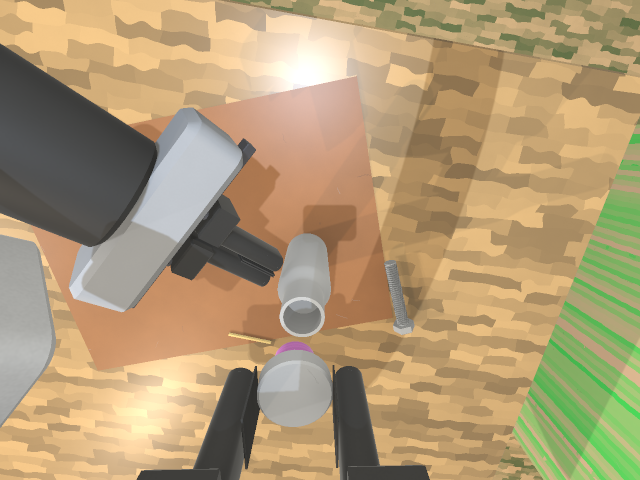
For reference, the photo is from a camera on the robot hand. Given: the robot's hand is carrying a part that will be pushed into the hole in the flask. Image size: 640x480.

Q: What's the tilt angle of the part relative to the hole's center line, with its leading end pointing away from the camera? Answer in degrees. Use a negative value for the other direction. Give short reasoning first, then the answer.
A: If it were straight, the part would be seen about 37° from end-on
It's seen about 33° from end-on
Its rear end leans 37 - 33 = 4° towards the camera, so its leading end points away from the camera
=> +4
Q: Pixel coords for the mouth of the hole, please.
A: [302, 317]
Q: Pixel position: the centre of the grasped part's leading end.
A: [294, 359]
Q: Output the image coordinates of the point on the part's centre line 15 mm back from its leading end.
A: [295, 378]
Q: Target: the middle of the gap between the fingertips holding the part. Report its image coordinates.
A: [295, 387]
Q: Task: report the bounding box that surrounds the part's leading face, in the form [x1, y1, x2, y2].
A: [274, 341, 314, 377]
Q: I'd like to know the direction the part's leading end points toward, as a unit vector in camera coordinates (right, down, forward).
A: [-0.09, -0.22, 0.97]
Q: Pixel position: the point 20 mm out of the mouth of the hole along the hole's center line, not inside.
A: [300, 335]
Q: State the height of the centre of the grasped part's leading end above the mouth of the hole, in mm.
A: 41.6
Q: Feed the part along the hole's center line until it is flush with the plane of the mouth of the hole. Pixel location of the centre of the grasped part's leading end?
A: [298, 317]
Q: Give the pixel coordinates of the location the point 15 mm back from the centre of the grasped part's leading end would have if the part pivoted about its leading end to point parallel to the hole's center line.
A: [292, 380]
